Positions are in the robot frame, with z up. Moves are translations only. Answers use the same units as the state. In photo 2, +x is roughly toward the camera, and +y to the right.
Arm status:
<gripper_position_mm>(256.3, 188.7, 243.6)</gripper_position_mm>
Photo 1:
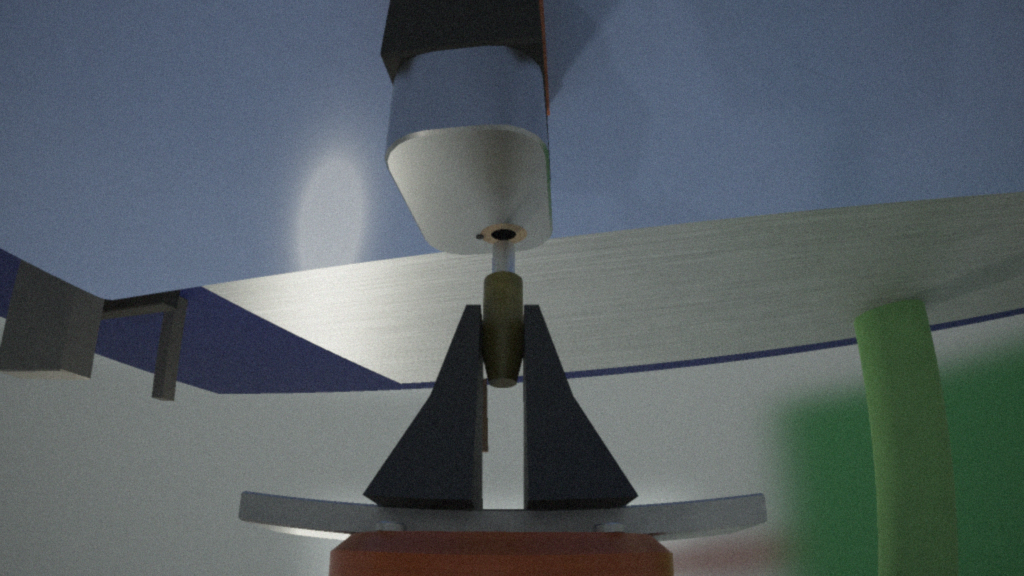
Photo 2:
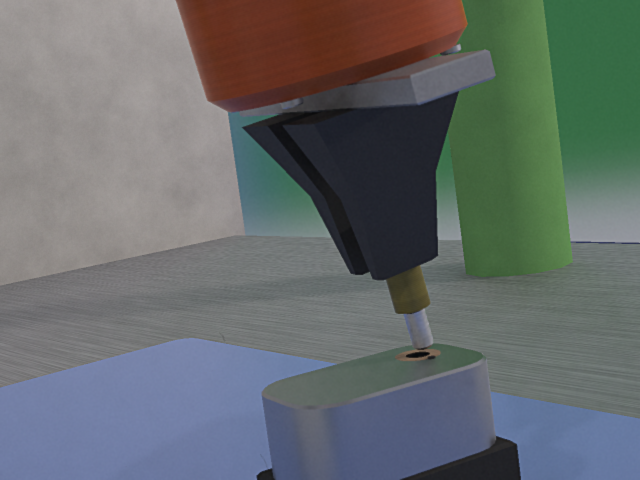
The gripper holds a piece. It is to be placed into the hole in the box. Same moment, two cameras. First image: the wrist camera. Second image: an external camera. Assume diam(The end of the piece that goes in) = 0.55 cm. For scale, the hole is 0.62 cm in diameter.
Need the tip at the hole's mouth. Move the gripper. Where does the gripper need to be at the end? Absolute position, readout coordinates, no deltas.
(257.0, 186.8, 242.0)

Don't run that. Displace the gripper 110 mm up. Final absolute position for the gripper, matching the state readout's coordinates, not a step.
(256.3, 188.7, 353.6)
